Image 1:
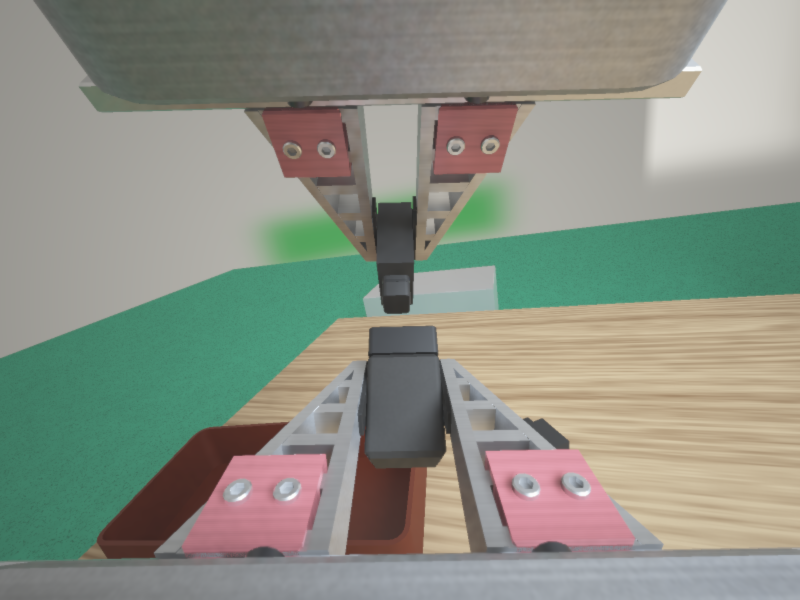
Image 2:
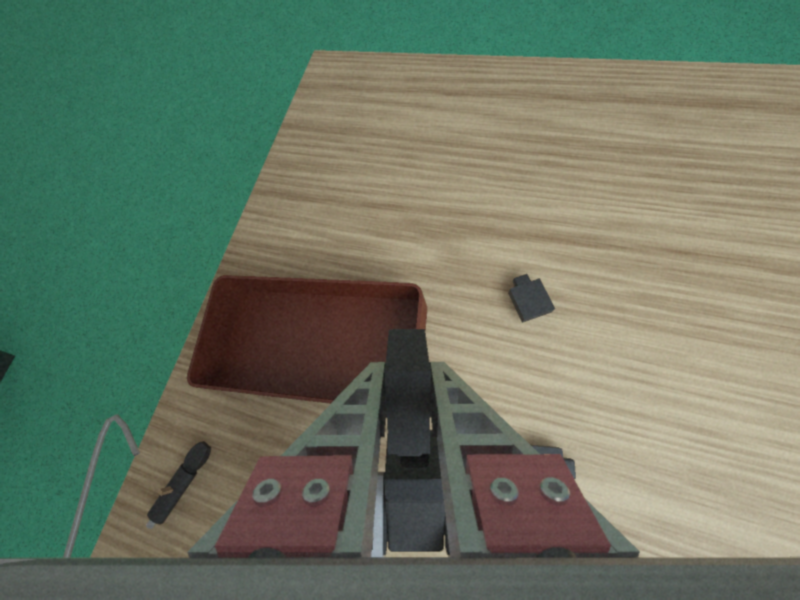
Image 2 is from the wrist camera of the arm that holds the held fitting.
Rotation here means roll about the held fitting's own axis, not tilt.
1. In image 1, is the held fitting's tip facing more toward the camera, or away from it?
toward
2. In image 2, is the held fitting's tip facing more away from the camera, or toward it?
away
